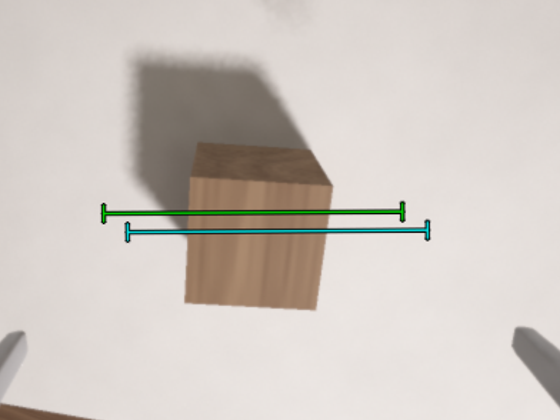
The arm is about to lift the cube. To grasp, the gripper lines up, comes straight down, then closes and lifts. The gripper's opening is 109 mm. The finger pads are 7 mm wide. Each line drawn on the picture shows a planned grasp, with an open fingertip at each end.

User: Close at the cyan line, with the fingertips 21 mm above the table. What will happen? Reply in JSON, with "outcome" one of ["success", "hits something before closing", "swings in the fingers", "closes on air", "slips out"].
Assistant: {"outcome": "success"}
